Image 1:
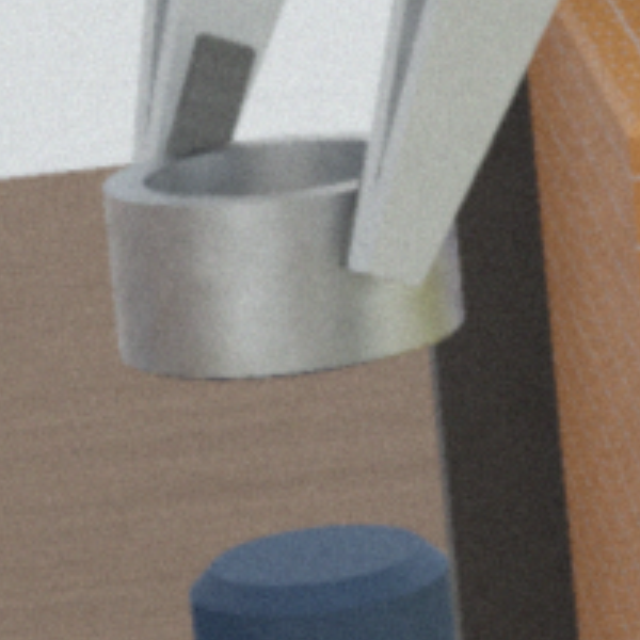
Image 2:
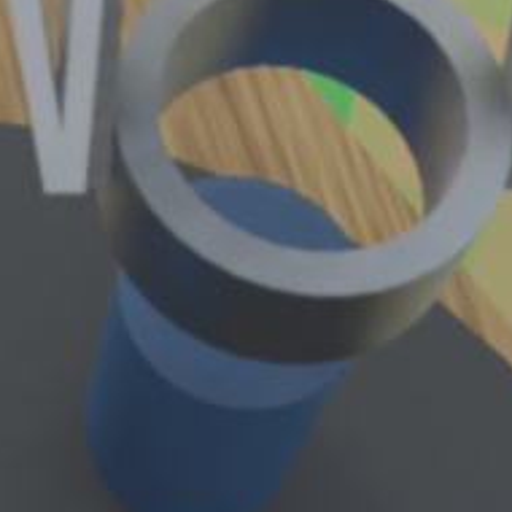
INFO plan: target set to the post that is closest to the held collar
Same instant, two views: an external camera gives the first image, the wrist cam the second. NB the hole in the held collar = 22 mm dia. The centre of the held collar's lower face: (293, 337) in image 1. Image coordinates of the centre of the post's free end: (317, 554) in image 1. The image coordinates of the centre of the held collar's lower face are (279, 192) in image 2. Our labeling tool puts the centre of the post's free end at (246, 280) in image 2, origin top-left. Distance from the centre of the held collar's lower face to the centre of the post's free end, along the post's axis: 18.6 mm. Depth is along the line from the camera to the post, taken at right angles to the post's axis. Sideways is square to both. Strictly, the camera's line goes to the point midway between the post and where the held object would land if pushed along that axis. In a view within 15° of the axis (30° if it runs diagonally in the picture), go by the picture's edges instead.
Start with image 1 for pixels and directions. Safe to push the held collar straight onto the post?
Yes. It's lined up and straight, so slide it straight on.
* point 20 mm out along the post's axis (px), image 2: (284, 183)
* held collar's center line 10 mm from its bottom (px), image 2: (302, 136)
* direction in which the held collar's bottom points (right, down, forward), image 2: [0.00, 0.46, 0.89]
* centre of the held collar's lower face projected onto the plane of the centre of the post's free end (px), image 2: (244, 281)
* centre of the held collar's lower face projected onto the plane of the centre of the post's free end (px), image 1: (314, 554)
